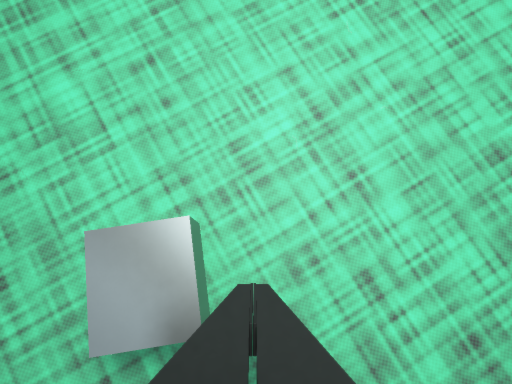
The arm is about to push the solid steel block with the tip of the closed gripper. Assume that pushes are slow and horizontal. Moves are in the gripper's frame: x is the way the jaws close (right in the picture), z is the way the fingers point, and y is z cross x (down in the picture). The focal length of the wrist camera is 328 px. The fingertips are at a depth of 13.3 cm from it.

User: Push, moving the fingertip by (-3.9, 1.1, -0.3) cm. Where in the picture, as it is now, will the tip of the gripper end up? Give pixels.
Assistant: (153, 325)

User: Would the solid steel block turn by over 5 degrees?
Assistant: Yes.
